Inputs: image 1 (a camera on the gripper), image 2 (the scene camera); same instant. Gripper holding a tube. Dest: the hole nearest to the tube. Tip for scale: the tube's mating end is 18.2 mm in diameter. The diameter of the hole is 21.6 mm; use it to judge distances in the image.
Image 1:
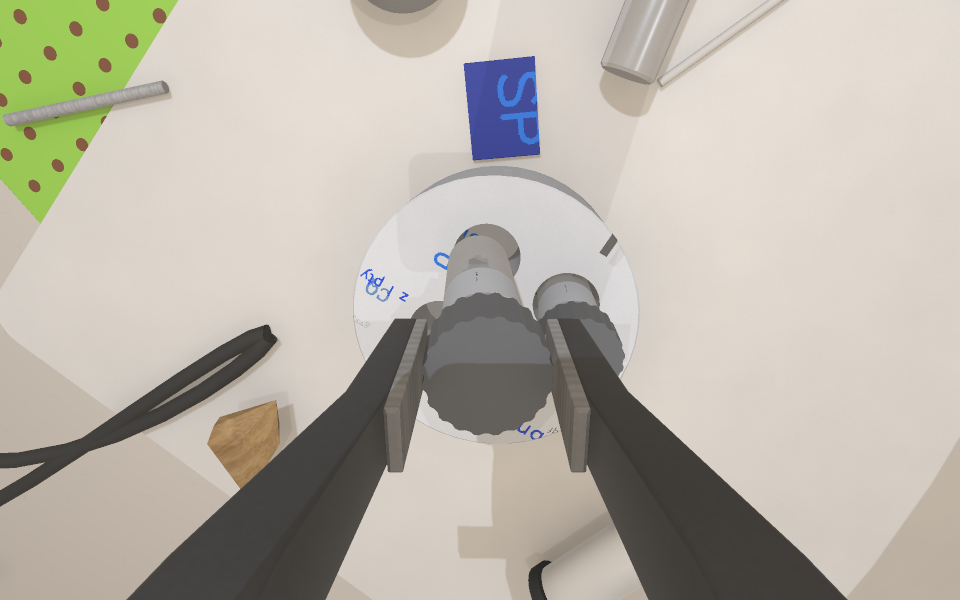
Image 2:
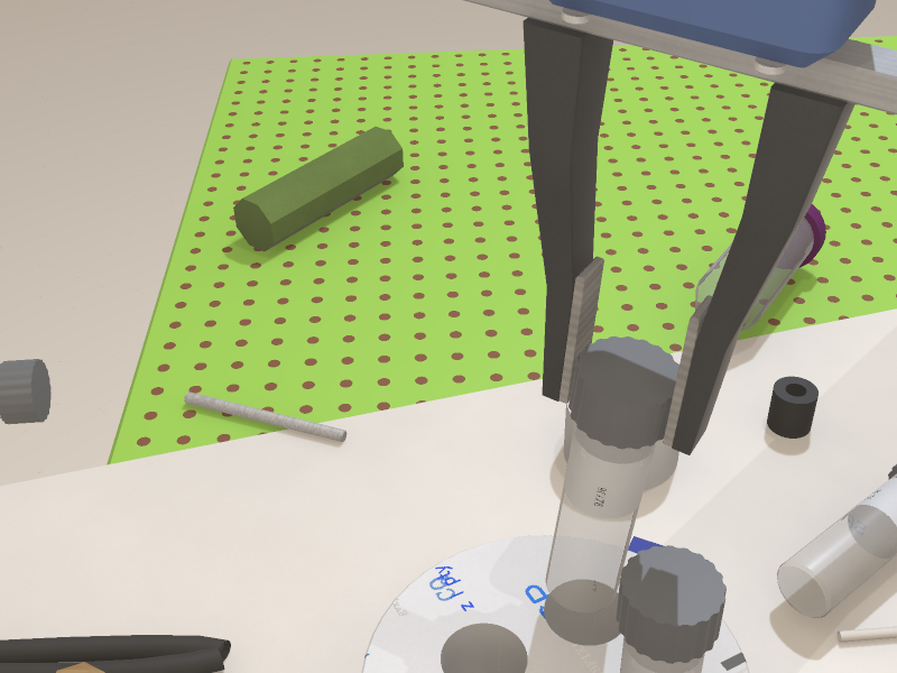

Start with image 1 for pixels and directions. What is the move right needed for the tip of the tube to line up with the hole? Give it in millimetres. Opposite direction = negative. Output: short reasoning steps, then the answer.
Leading end at (478, 264), hole at (486, 257)
Gap along the axis ≈ 8.5 mm
Pushed straight in, it lands at (480, 257)
Its miss has a component of 6.0 px left
Scale that way ≈ 3.16 px/mm
Offset = 6.0 / 3.16 = 1.9 mm
Final answer: 1.9

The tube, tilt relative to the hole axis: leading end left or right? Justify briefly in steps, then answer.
Leading end at (478, 264)
50 mm back along its center line: (483, 327)
If it were straight, that would be at (459, 327)
The difference has a component of 23.7 px right
At about 4.74 px/mm, that's 23.7 / 4.74 = 5.0 mm
Its tail end leans asin(5.0 / 50) = 6° that way, so its leading end points left
Final answer: left

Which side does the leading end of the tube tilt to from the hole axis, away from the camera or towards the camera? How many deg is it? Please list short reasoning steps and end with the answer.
If it were straight, the tube would be seen about 16° from end-on
It's seen about 15° from end-on
Its tail end leans 16 - 15 = 1° towards the camera, so its leading end points away from the camera
Final answer: away, 1°

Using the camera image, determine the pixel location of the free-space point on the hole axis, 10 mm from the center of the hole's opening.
(484, 265)

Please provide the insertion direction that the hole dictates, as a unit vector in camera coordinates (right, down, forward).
[0.06, -0.32, 0.94]

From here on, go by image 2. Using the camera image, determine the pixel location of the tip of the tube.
(580, 586)

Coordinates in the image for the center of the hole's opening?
(585, 611)

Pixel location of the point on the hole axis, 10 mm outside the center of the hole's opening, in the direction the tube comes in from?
(587, 585)

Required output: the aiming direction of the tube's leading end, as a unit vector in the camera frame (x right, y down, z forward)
[-0.07, 0.77, 0.63]

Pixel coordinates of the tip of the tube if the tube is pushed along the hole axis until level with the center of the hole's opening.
(579, 608)

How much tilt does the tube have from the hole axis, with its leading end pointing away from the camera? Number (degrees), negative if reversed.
2

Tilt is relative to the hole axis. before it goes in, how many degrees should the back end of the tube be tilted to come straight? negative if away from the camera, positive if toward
-2°
